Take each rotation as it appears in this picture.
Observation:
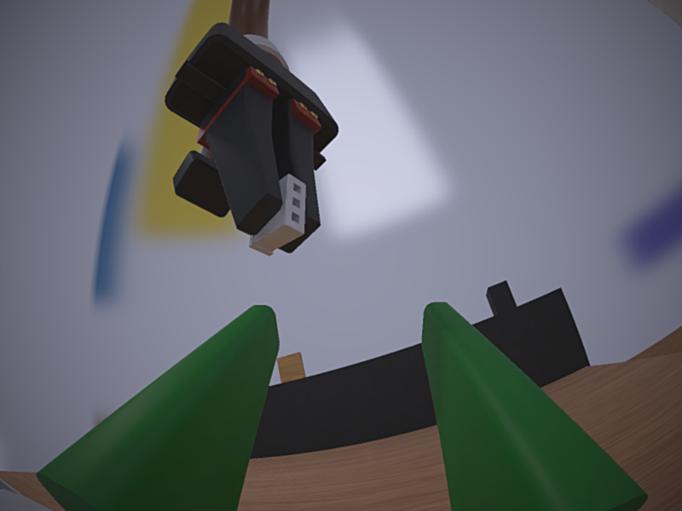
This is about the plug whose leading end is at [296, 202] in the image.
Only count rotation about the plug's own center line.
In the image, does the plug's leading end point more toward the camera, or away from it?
toward
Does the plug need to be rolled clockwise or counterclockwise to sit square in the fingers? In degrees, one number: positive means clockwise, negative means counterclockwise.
0
